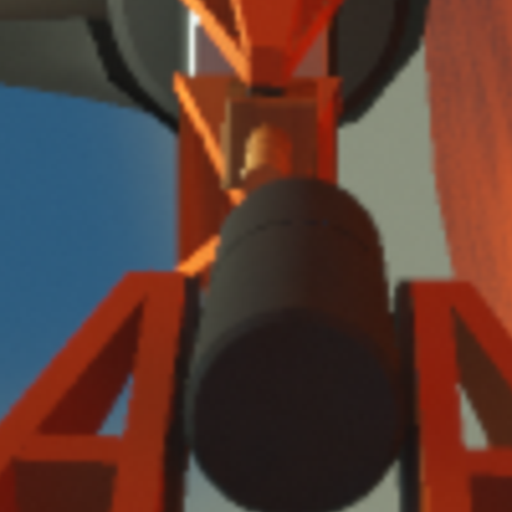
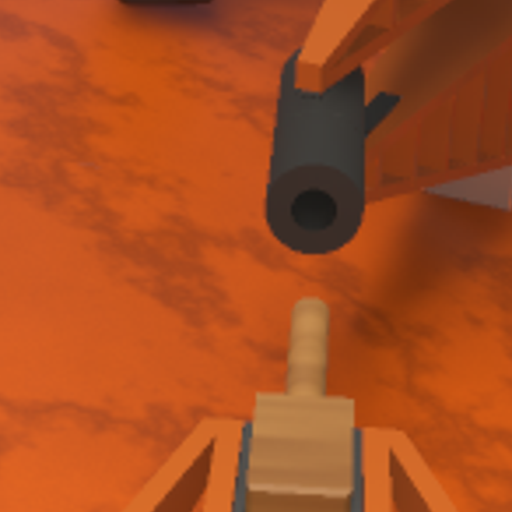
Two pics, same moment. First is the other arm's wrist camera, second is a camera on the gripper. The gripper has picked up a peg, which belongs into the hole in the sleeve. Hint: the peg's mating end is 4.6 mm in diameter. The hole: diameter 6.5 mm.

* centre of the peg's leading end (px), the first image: (264, 187)
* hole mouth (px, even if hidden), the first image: (299, 259)
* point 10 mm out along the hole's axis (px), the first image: (300, 234)
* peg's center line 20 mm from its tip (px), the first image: (269, 152)
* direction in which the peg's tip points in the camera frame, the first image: [-0.03, 0.29, -0.96]
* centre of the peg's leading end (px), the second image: (310, 314)
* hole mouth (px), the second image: (314, 210)
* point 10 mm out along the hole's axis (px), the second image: (311, 245)
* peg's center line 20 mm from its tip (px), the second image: (304, 409)
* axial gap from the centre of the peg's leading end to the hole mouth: 33.8 mm
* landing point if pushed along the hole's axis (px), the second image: (318, 186)
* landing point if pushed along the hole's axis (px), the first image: (255, 263)
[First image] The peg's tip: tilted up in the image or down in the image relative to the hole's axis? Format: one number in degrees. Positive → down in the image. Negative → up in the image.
0
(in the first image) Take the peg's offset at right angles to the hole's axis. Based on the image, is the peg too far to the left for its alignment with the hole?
Yes
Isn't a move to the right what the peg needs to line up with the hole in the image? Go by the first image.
Yes
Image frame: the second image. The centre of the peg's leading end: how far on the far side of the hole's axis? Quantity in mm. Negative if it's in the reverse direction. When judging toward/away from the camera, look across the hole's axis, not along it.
-3.7
